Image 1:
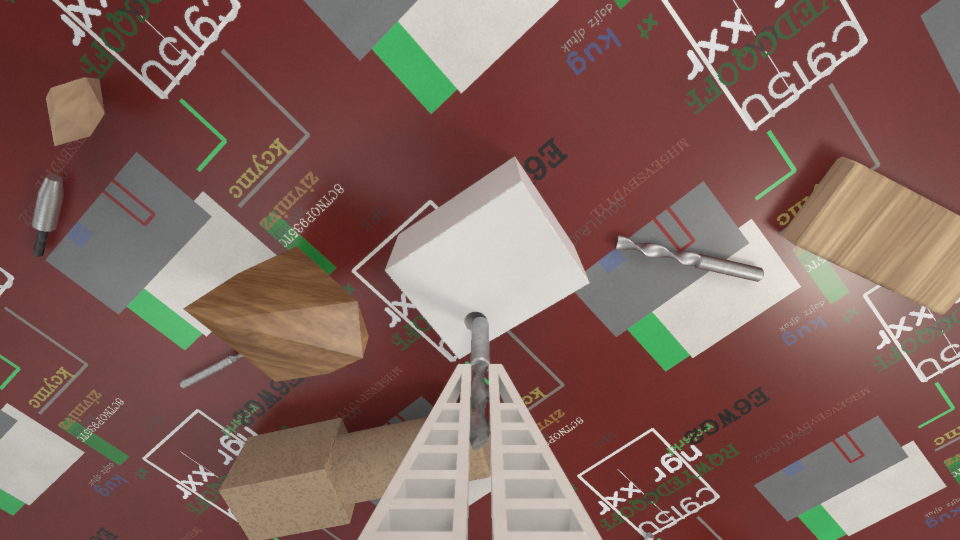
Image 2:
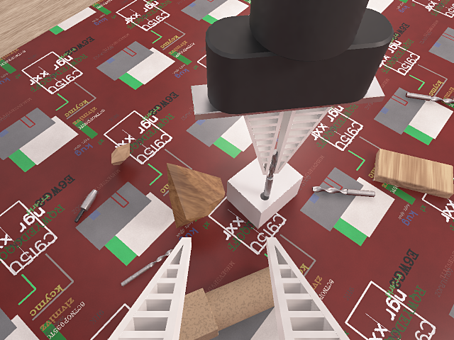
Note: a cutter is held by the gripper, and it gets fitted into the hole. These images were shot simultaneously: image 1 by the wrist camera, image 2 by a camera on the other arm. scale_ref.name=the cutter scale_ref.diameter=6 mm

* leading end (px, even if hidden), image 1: (480, 323)
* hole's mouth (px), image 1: (475, 322)
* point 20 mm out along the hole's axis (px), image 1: (475, 353)
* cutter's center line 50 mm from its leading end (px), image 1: (480, 412)
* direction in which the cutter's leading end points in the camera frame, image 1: [0.00, -0.38, 0.92]
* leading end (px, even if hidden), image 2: (266, 193)
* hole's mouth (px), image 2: (264, 196)
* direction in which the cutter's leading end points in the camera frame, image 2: [-0.01, 0.56, 0.83]
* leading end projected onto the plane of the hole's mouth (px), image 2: (266, 195)
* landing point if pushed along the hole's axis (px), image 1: (480, 320)

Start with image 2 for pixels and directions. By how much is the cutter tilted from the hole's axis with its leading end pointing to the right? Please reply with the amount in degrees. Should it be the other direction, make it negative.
+1

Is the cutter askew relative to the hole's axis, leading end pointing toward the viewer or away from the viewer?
toward

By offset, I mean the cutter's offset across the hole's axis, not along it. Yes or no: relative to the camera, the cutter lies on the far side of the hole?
Yes

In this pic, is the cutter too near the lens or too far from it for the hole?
Too far

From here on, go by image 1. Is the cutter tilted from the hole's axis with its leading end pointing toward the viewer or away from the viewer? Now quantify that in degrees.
away, 2 deg

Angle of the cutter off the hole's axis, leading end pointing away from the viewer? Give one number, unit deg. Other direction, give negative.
+2

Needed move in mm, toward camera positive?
-1 mm

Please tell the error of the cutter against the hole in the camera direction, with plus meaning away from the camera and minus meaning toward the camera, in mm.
-1 mm
